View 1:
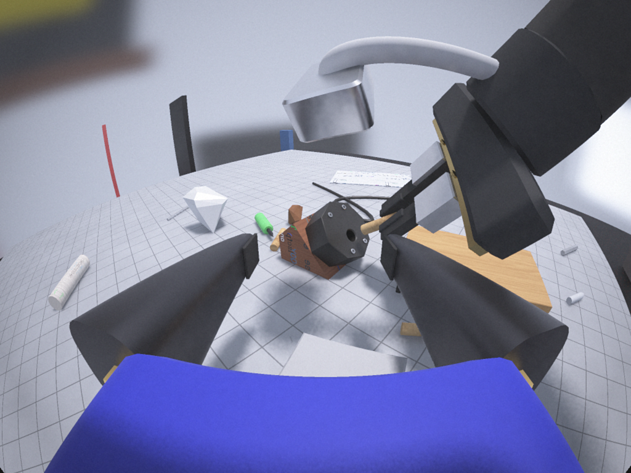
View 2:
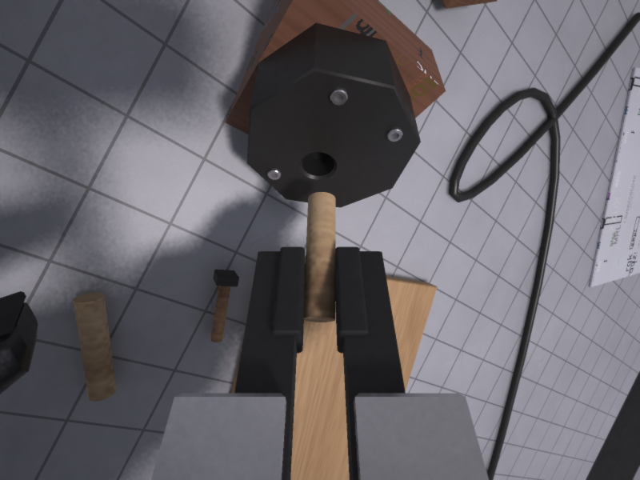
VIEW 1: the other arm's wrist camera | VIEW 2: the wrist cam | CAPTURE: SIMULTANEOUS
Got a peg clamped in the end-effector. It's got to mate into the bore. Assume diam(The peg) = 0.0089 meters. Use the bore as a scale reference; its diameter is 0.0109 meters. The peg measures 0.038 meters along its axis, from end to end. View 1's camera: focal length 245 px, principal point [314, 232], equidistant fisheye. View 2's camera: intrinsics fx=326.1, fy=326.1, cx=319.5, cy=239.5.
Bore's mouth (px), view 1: [351, 235]
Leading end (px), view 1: [363, 229]
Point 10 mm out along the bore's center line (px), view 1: [359, 231]
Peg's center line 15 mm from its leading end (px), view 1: [378, 224]
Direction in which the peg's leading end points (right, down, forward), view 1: [-0.69, 0.28, 0.66]
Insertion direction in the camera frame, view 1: [-0.57, 0.37, 0.73]
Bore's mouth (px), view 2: [318, 166]
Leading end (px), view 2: [321, 199]
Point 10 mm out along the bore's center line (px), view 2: [317, 188]
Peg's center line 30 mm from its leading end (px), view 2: [319, 289]
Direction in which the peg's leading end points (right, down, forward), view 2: [0.02, -0.91, 0.40]
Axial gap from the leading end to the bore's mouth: 12.5 mm
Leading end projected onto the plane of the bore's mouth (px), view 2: [322, 171]
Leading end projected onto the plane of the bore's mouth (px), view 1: [353, 235]
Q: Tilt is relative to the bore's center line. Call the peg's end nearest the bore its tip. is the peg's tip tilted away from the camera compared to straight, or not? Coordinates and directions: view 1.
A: no
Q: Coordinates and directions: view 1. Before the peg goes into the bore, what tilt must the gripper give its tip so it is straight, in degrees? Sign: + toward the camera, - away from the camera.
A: -6°
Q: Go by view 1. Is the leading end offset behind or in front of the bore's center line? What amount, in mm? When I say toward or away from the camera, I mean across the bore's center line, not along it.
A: Behind, 2.5 mm
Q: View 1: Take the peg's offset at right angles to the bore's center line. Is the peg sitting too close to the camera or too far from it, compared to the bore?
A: Too far
